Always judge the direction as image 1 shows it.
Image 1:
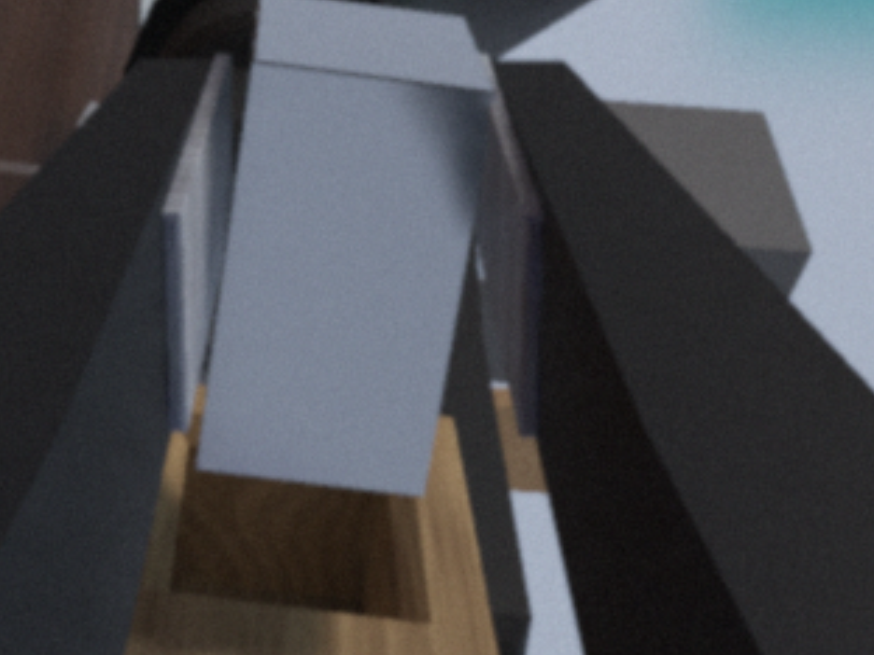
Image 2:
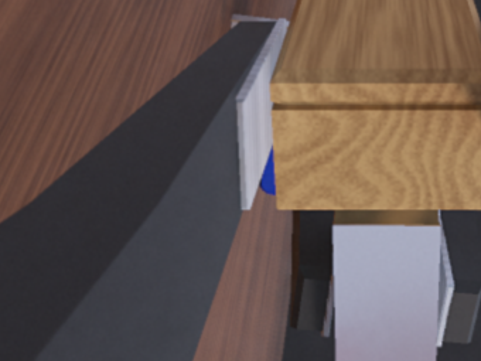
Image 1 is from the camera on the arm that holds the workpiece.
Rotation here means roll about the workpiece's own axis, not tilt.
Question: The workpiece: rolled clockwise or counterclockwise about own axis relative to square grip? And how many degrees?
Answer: counterclockwise, 2°
